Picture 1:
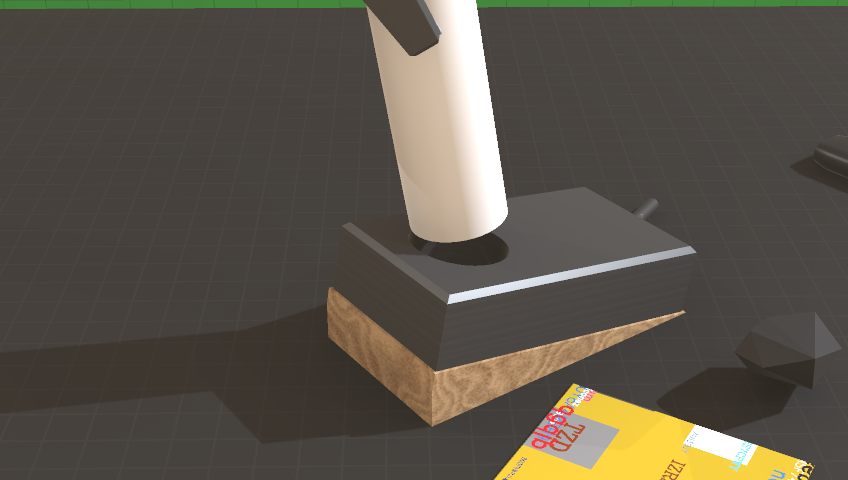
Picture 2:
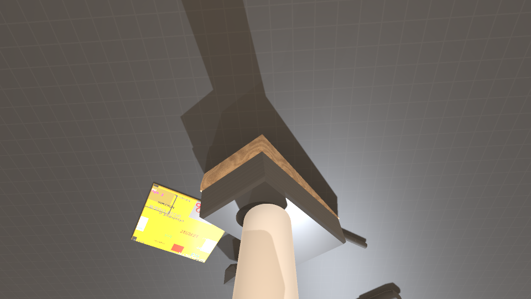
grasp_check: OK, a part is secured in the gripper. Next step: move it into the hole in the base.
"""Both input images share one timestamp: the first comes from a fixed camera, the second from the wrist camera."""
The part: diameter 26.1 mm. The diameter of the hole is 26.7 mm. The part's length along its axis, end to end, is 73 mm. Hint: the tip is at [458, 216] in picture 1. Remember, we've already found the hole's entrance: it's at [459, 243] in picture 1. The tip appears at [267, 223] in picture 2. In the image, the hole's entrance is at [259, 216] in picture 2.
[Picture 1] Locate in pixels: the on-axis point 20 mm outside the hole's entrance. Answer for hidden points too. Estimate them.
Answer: [471, 172]
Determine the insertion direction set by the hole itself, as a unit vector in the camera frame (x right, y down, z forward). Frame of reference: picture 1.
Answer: [-0.14, 0.90, 0.40]
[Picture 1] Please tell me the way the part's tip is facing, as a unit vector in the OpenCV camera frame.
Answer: [0.16, 0.86, 0.49]
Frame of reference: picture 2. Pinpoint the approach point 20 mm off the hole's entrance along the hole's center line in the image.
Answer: [262, 249]
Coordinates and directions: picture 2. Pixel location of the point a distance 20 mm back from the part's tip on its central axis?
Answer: [266, 250]
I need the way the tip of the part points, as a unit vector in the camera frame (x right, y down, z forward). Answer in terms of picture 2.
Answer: [0.01, -0.39, 0.92]
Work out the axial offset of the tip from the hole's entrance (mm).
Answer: 5.7
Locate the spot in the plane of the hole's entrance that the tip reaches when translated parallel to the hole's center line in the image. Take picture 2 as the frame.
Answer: [266, 215]
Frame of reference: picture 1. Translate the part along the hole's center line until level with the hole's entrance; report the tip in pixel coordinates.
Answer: [455, 236]
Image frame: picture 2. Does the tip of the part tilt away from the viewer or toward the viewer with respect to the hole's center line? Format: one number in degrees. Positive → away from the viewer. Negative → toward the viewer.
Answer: +17.9
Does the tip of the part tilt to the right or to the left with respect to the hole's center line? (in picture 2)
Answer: right
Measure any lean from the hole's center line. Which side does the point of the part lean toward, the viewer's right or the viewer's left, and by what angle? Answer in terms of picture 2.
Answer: The viewer's right, 5.2°
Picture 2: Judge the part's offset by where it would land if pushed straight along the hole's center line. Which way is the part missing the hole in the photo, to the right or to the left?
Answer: It's missing it to the right.
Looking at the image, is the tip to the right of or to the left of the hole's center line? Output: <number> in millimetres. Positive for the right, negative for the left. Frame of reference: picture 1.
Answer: -1.3
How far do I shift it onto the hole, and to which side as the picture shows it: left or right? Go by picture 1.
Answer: 1.3 mm to the right
